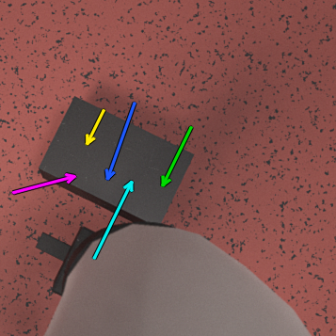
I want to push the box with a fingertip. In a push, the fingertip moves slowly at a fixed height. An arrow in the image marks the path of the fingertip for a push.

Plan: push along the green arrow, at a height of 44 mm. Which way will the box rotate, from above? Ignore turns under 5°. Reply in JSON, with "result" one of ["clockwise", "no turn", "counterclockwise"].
{"result": "clockwise"}
